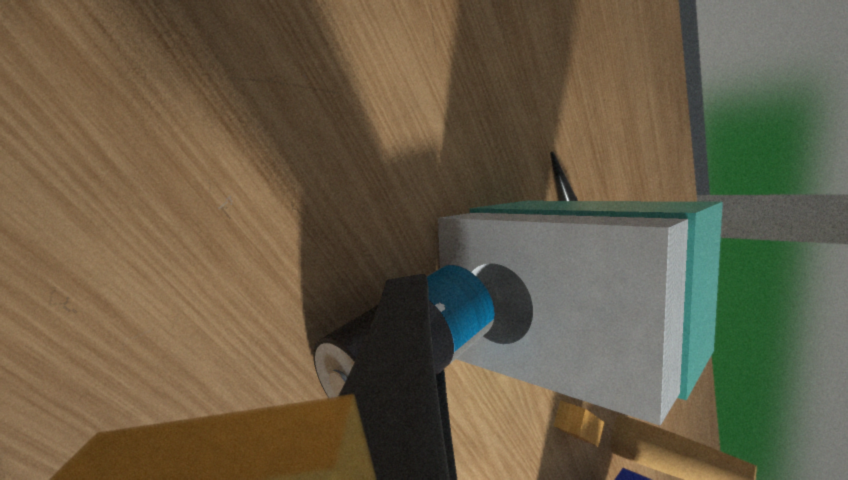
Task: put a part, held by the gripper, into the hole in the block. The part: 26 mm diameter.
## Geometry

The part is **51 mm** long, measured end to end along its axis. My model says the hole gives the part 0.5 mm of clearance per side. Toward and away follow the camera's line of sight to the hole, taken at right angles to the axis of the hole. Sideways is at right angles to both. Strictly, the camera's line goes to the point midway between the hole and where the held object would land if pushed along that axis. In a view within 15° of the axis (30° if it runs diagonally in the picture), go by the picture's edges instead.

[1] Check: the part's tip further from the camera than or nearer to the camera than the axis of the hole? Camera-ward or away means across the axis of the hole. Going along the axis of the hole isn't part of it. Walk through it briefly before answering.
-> Tip at [461, 300], hole at [495, 303]
Gap along the axis ≈ 6.3 mm
Pushed straight in, it lands at [472, 296]
Its miss has a component of 18.2 px further from the camera
Scale that way ≈ 2.35 px/mm
Offset = 18.2 / 2.35 = 7.7 mm
So: further
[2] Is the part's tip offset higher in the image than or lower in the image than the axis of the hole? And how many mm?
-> higher, 5.2 mm
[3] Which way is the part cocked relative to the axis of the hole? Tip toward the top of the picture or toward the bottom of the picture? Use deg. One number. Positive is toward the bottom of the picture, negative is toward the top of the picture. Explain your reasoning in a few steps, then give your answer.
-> Tip at [461, 300]
50 mm back along its center line: [343, 385]
If it were straight, that would be at [337, 349]
The difference has a component of 35.7 px toward the bottom of the picture
At about 4.1 px/mm, that's 35.7 / 4.1 = 8.7 mm
Its tail end leans asin(8.7 / 50) = 10° that way, so its tip points toward the top of the picture
So: -10
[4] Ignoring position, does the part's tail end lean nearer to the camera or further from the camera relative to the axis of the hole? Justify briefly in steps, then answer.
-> If it were straight, the part would be seen about 41° from end-on
It's seen about 47° from end-on
Its tail end leans 47 - 41 = 6° further from the camera, so its tip points nearer to the camera
So: further
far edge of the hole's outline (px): [466, 315]
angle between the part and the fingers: 41°
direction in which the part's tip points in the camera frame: [0.65, -0.33, 0.68]
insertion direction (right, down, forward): [0.67, -0.13, 0.73]
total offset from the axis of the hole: 9.3 mm
